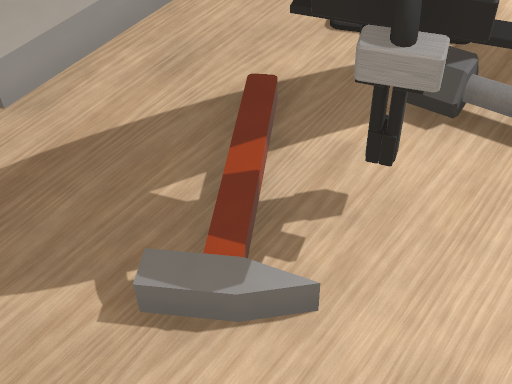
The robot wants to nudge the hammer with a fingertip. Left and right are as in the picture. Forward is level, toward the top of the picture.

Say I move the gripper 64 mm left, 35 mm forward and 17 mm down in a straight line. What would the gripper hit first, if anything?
Nothing
